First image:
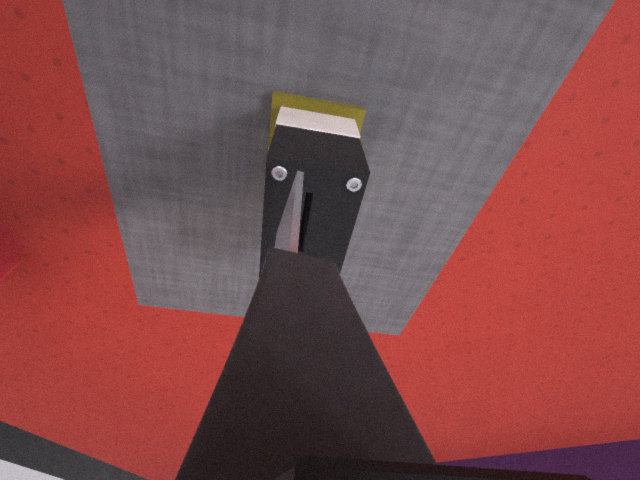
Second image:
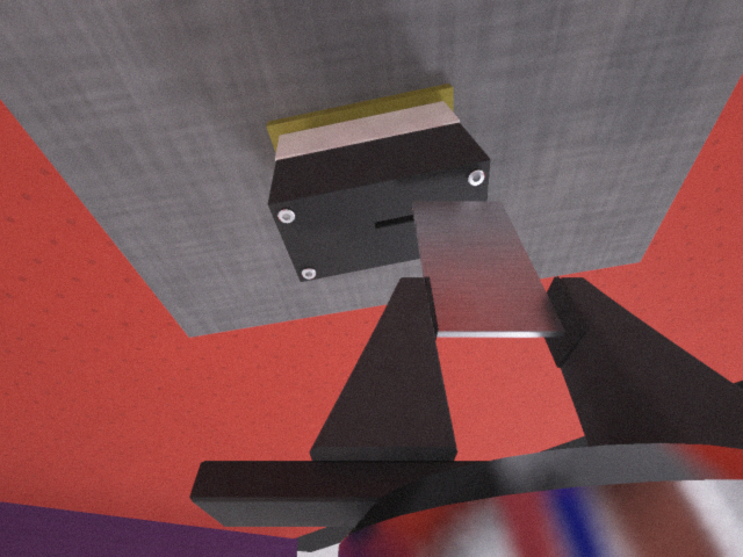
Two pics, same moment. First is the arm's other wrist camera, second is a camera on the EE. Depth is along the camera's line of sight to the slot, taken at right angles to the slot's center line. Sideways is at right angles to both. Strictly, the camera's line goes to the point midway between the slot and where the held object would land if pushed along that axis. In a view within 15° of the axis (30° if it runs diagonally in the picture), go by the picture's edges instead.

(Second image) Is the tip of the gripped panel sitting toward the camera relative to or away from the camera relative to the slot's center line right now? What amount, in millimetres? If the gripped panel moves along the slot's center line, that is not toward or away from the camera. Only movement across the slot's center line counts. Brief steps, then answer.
The second image: tip at (456, 204), slot at (415, 217)
The first image: tip at (289, 204), slot at (304, 224)
Let g be the gap along the axis, d the offset away from the second image's camera, and s the offset to the right in the second image
s ≈ 16.1 mm
In the second image it looks 1.0 mm out along the axis: 0.58 g + 0.81 d - 0.08 s = 1.0
In the first image it looks -7.6 mm out along the axis: 0.59 g - 0.18 d - 0.79 s = -7.6
Solving: g = 7.8 mm, d = -2.8 mm
=> 2.8 mm toward

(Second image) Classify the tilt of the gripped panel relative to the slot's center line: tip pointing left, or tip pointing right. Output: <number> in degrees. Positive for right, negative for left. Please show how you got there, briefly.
Tip at (456, 204)
50 mm back along its center line: (489, 306)
If it were straight, that would be at (511, 302)
The difference has a component of 21.9 px left
At about 3.95 px/mm, that's 21.9 / 3.95 = 5.5 mm
Its back end leans asin(5.5 / 50) = 6° that way, so its tip points right
=> +6

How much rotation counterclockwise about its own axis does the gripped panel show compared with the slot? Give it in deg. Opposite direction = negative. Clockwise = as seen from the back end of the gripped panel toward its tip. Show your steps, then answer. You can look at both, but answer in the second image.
Across its tip, its midline runs from (412, 204) to (500, 204)
Matched to the slot, that would run from (412, 210) to (501, 198)
So it's rolled about 9° clockwise
=> -9
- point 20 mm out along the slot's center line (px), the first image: (302, 254)
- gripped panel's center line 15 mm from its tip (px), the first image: (285, 230)
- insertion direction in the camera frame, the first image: [-0.01, -0.63, 0.78]
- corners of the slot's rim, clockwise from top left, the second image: (374, 222), (455, 206), (455, 212), (375, 228)
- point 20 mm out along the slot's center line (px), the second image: (426, 248)
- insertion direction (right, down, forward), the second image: [-0.11, -0.68, 0.73]
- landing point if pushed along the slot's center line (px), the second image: (450, 193)
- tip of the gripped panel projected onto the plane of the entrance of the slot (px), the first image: (290, 194)
